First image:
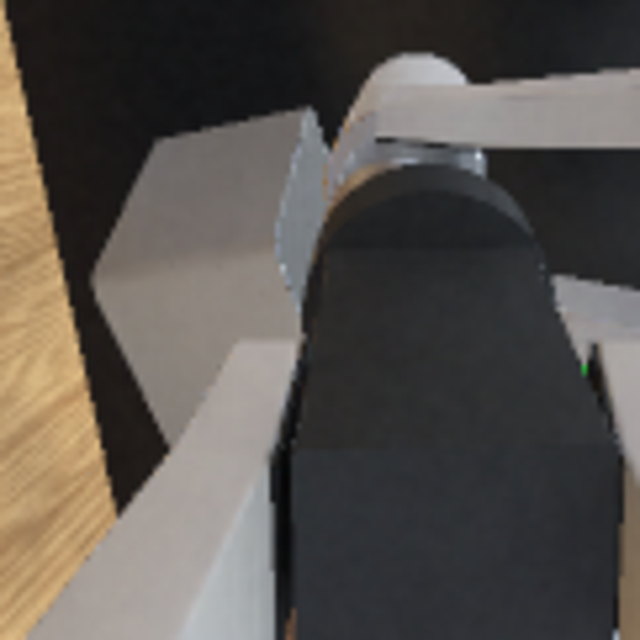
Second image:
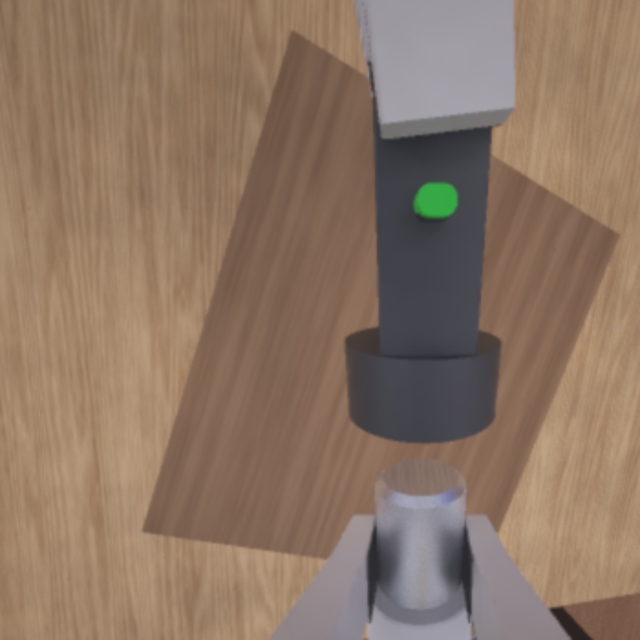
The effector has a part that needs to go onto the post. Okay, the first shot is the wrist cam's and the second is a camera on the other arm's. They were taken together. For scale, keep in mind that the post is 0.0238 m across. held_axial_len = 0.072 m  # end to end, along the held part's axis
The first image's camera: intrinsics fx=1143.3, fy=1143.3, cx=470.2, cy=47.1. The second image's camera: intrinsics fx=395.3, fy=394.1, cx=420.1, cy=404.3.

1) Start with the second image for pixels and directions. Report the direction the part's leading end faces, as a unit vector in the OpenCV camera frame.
[-0.01, 0.92, 0.38]

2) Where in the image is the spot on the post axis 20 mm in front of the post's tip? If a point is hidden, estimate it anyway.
(421, 402)

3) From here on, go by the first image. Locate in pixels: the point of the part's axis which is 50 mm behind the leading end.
(443, 431)

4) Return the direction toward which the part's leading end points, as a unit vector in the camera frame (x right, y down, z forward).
[-0.07, -0.12, 0.99]

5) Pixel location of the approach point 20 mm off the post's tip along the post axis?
(388, 273)

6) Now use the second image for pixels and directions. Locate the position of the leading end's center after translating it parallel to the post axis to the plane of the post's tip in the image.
(421, 486)

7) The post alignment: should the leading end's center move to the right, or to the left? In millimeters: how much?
0 mm

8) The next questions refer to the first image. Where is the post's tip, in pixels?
(395, 234)

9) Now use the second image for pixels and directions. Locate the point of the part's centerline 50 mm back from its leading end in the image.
(425, 157)

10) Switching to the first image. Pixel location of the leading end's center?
(426, 275)

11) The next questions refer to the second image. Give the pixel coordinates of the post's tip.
(420, 475)

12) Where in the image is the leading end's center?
(422, 410)

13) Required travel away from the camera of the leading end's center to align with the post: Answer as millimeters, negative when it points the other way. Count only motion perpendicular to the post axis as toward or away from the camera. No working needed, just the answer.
5

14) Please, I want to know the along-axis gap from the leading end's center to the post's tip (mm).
20 mm

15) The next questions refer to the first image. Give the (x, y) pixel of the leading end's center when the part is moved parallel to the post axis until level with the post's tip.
(429, 235)

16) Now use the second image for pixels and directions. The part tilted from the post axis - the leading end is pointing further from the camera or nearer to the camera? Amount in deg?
Further, 3°

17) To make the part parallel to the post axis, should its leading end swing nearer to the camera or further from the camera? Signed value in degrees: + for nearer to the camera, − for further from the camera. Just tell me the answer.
3
